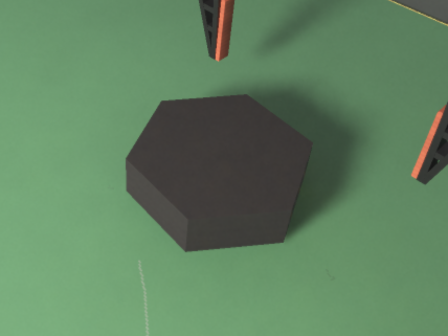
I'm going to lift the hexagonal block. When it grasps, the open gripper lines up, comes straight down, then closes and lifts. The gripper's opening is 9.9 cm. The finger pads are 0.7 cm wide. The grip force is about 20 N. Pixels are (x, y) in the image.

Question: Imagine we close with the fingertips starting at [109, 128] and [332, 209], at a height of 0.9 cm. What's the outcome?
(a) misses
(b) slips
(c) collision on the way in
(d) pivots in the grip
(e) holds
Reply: e
